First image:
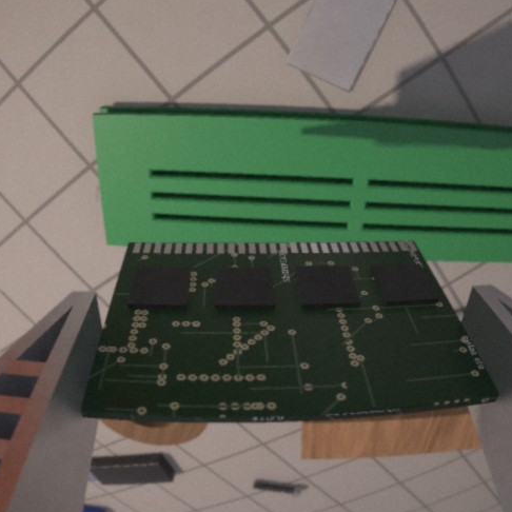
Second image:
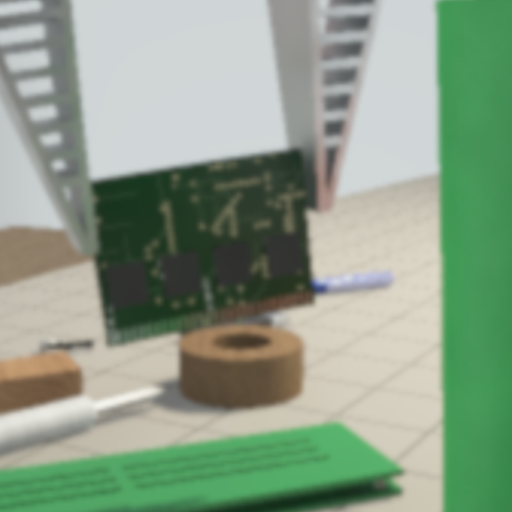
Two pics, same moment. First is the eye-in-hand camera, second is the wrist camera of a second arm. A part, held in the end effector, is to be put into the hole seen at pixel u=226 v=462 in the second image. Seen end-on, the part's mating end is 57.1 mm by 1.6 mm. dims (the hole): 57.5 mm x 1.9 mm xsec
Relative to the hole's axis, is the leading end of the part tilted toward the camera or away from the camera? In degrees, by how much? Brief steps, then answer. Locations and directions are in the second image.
If it were straight, the part would be seen about 75° from end-on
It's seen about 73° from end-on
Its rear end leans 75 - 73 = 2° toward the camera, so its leading end points away from the camera
=> 2 deg away
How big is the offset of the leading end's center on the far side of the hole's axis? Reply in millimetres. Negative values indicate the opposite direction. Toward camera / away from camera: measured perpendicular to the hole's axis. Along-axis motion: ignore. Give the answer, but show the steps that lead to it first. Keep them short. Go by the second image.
The second image: leading end at (214, 324), hole at (226, 462)
The first image: leading end at (274, 245), hole at (250, 200)
Let g be the gap along the axis, d the offset away from the second image's camera, and s the offset to the right in the second image
s ≈ -2.5 mm
In the second image it looks 35.7 mm out along the axis: 0.92 g + 0.39 d = 35.7
In the first image it looks 8.2 mm out along the axis: 0.45 g + 0.87 d - 0.21 s = 8.2
Solving: g = 44.9 mm, d = -14.4 mm
=> -14.4
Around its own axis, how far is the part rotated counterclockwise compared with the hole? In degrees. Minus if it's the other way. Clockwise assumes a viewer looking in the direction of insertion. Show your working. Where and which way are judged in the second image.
Across its leading end, its midline runs from (110, 347) to (311, 304)
Matched to the hole, that would run from (110, 347) to (311, 304)
So it's rolled about 0°
=> 0
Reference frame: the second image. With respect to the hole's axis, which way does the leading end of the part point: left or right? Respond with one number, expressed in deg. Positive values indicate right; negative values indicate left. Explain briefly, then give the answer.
Leading end at (214, 324)
30 mm back along its center line: (200, 211)
If it were straight, that would be at (212, 210)
The difference has a component of 11.8 px left
At about 3.98 px/mm, that's 11.8 / 3.98 = 3.0 mm
Its rear end leans asin(3.0 / 30) = 6° that way, so its leading end points right
=> +6
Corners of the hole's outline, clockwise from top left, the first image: (153, 192), (349, 201), (348, 207), (154, 198)
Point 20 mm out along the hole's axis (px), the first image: (246, 236)
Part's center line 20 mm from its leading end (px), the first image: (285, 310)
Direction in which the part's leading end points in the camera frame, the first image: [0.00, -0.44, 0.90]
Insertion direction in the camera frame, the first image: [0.10, -0.44, 0.89]
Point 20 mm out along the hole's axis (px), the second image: (224, 396)
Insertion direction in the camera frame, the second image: [-0.01, 0.95, 0.32]
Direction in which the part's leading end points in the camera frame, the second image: [0.09, 0.93, 0.36]
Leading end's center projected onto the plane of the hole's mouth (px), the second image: (217, 482)
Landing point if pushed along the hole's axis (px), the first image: (277, 159)
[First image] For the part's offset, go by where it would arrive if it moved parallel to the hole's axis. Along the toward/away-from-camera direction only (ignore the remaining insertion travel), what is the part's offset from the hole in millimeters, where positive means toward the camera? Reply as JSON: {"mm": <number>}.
{"mm": 13.2}
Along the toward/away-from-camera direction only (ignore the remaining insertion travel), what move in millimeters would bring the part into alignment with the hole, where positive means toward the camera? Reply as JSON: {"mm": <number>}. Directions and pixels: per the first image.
{"mm": -13.2}
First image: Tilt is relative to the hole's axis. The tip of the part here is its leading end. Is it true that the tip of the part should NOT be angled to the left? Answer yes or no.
yes
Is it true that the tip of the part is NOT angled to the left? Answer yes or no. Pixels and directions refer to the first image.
no
